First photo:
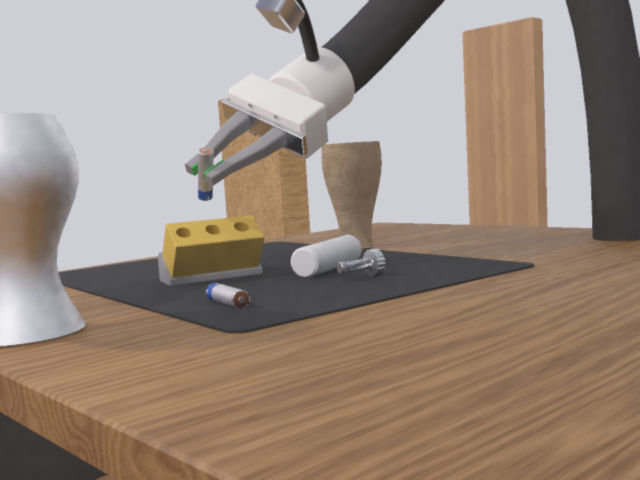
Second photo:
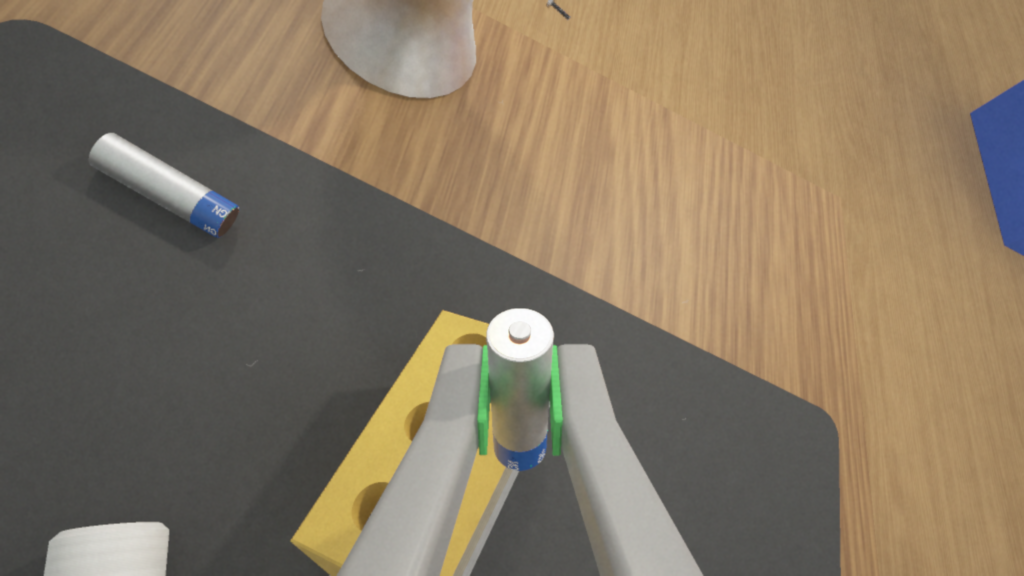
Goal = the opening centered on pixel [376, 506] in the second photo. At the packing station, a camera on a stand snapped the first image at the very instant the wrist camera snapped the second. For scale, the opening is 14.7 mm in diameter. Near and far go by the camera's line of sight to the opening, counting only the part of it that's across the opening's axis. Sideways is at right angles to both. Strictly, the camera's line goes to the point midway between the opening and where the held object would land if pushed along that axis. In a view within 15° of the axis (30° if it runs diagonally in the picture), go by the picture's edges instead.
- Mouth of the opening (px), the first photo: x=241, y=226
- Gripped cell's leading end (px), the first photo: x=205, y=197
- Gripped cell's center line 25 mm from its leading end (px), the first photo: x=205, y=174
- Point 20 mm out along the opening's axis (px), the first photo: x=244, y=210
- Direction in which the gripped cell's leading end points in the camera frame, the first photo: [-0.10, 0.83, 0.56]
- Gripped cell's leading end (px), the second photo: x=519, y=446
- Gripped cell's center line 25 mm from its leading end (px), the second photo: x=519, y=396
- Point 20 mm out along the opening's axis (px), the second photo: x=353, y=477
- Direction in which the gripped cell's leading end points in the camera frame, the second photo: [0.00, 0.68, 0.73]
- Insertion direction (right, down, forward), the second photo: [0.14, 0.66, 0.74]
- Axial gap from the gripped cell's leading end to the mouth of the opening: 12 mm
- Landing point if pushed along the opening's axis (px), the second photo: x=525, y=466
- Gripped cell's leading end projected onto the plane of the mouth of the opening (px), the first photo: x=203, y=207
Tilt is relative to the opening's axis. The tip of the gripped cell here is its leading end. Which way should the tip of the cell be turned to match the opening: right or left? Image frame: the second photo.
Right
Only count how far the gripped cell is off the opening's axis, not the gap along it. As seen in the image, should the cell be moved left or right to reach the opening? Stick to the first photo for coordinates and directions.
Right
